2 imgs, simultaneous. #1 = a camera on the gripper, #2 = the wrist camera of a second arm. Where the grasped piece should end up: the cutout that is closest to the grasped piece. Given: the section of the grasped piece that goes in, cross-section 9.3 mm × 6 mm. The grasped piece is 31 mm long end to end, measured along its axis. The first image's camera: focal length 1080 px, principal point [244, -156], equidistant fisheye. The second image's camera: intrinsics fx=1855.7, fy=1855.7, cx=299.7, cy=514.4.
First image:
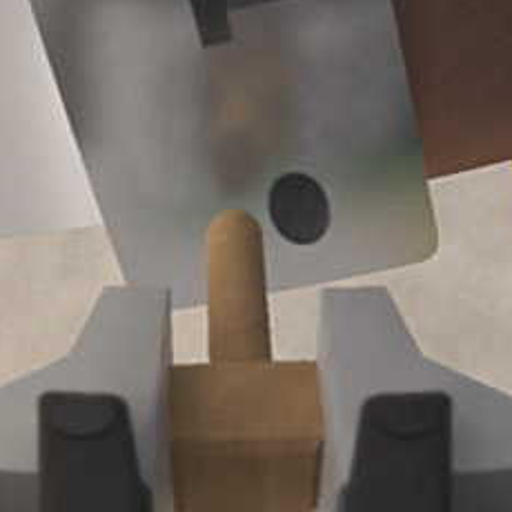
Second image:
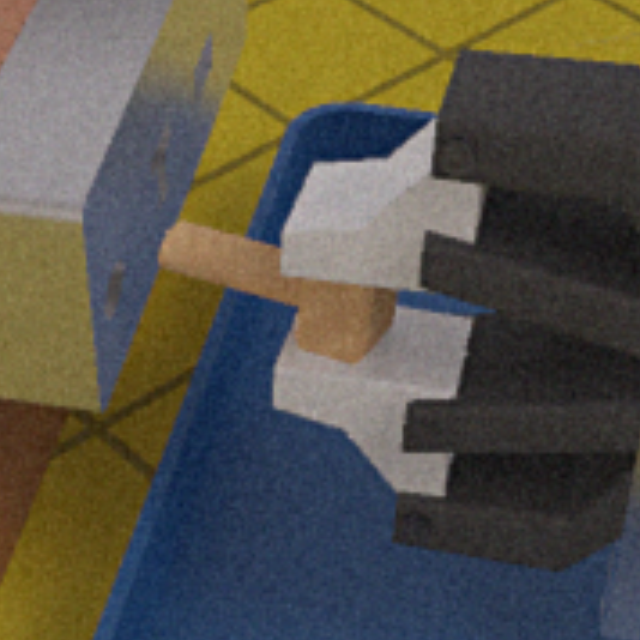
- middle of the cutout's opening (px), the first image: [299, 209]
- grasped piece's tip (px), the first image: [234, 237]
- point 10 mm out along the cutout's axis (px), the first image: [302, 259]
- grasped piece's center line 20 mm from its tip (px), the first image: [242, 387]
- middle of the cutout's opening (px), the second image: [114, 289]
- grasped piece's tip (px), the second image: [172, 244]
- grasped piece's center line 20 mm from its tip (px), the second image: [307, 282]
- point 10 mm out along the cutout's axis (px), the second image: [184, 298]
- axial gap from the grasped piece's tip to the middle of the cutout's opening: 0.78 cm
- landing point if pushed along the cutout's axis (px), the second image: [117, 237]
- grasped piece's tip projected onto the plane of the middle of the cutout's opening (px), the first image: [235, 199]

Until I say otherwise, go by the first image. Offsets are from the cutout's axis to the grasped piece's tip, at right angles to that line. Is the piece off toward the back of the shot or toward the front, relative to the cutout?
Toward the front

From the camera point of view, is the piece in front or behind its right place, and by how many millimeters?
In front, 1.6 mm

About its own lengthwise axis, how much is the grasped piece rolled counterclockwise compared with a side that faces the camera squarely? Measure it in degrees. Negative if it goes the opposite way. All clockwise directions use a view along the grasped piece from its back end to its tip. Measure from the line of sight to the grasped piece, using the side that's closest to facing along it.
-2

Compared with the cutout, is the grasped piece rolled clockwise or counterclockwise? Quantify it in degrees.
13° clockwise

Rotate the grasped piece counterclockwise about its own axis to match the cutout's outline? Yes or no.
yes

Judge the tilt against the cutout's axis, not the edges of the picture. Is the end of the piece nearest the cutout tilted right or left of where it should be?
left

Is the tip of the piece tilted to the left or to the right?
The tip is tilted to the left.

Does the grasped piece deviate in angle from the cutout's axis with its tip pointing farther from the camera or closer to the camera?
closer

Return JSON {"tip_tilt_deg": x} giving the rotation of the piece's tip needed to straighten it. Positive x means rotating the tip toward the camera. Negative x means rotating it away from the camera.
{"tip_tilt_deg": -12}
